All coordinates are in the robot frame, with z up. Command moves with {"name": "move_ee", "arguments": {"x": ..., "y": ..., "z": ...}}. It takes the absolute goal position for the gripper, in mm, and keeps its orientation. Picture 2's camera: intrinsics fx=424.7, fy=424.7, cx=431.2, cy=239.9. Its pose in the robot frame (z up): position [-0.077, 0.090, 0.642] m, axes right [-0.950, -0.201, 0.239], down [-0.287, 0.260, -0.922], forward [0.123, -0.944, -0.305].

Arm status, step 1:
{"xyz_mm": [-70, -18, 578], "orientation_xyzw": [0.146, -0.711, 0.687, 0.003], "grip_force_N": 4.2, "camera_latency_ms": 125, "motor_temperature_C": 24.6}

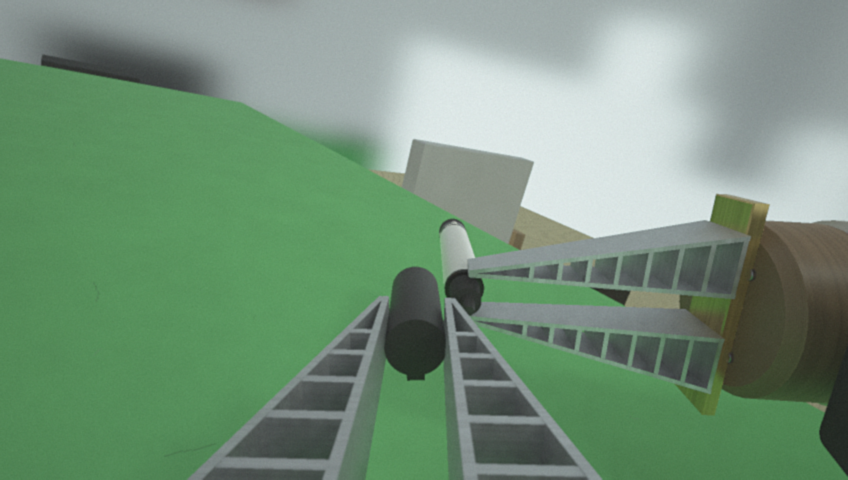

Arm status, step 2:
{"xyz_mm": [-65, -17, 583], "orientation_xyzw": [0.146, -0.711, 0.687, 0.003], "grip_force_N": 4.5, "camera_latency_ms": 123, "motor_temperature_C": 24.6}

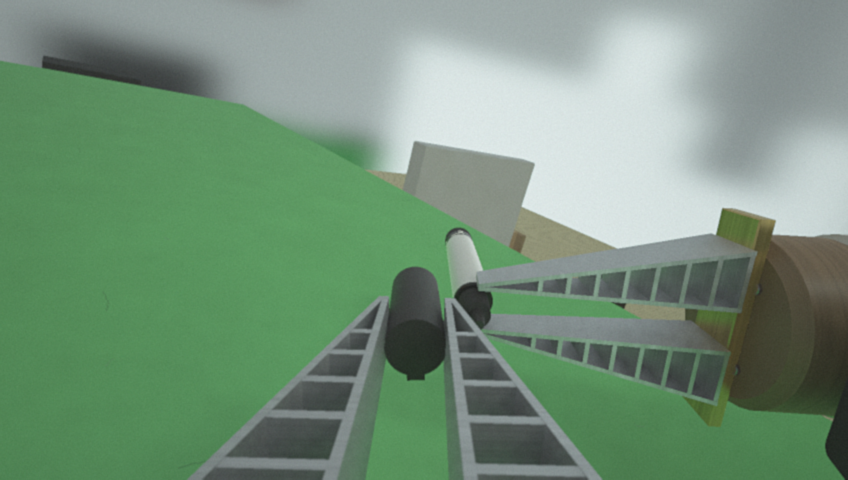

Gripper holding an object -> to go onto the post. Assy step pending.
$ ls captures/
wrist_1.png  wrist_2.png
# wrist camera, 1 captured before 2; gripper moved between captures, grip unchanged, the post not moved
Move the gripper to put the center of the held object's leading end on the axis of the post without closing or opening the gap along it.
{"name": "move_ee", "arguments": {"x": -91, "y": -22, "z": 571}}
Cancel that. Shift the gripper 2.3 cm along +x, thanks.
{"name": "move_ee", "arguments": {"x": -42, "y": -17, "z": 583}}
